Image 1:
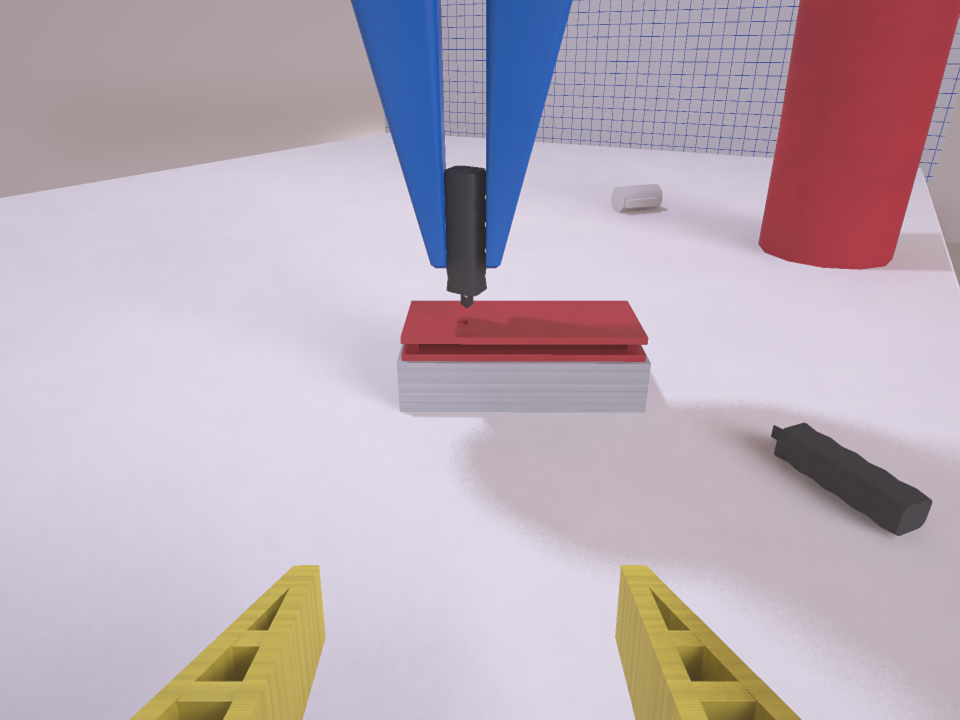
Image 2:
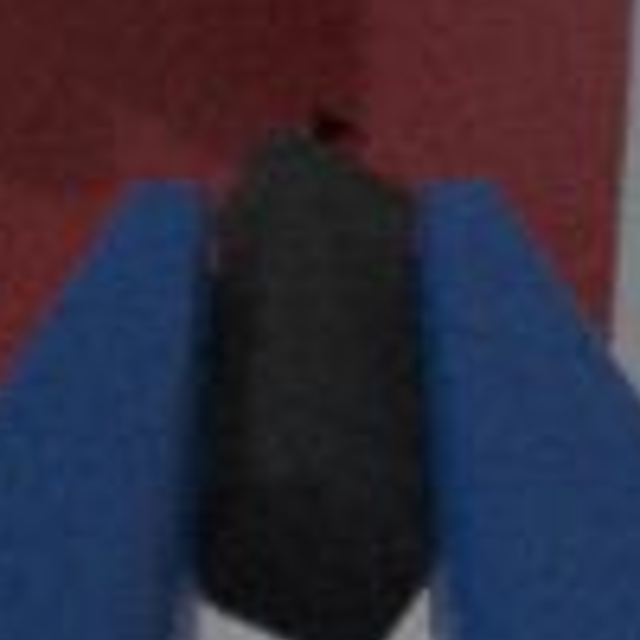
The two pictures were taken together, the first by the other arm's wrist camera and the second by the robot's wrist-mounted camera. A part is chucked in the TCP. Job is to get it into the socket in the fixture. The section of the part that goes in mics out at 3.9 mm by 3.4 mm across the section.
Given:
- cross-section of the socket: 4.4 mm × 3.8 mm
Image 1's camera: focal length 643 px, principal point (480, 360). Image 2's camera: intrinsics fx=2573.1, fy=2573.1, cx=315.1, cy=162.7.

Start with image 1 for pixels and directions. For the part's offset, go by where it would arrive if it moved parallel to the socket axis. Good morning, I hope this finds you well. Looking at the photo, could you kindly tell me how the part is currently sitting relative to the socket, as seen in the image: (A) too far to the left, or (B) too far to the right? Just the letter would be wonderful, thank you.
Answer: B

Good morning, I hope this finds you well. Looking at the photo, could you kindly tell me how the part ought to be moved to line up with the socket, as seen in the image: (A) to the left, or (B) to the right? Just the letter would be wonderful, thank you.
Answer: A

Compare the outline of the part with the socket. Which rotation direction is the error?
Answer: Clockwise

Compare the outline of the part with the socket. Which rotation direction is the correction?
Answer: Counterclockwise

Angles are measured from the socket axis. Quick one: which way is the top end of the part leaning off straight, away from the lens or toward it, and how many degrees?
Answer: Toward the lens, 3.3°
